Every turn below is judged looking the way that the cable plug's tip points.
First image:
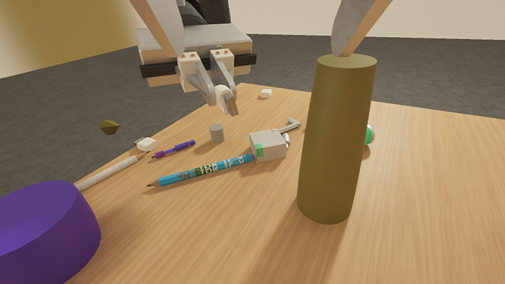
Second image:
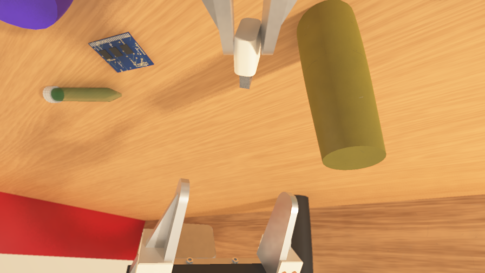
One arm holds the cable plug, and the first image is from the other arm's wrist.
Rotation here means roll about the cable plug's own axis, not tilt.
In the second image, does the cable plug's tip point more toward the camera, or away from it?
away

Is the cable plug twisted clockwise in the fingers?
yes

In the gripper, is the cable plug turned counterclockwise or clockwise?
clockwise
